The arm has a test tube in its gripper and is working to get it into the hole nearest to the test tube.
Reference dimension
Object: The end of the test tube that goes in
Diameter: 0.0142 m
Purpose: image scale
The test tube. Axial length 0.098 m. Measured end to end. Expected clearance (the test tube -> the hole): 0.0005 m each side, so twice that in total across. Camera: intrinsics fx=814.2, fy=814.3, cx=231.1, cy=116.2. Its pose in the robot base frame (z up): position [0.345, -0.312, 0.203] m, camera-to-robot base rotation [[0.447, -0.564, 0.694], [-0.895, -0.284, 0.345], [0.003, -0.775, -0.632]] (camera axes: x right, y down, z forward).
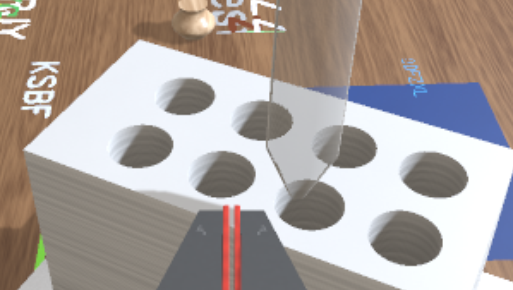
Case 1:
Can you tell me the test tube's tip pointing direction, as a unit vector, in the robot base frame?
[0.00, 0.03, -1.00]

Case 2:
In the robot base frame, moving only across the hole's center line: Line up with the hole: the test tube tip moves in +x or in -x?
+x

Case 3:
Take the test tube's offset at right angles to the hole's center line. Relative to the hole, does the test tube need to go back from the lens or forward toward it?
Back from the lens, 4.8 mm.

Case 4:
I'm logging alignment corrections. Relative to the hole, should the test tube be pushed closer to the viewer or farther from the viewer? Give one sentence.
It should be pushed farther from the viewer.

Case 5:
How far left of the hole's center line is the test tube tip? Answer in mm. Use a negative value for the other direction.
2.7

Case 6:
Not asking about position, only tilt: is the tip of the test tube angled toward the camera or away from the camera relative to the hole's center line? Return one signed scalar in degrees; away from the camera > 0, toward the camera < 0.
0

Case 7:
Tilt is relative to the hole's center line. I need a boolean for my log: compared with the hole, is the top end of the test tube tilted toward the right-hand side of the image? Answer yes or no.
yes

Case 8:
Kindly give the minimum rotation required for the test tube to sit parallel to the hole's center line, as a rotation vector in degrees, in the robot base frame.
[-2, 0, 0]
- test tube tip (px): (297, 193)
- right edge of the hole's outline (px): (345, 207)
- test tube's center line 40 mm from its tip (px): (315, 28)
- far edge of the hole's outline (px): (311, 179)
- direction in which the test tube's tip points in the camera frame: [-0.03, 0.77, 0.64]
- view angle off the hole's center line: 45°
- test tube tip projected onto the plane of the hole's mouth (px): (295, 219)
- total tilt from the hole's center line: 2°
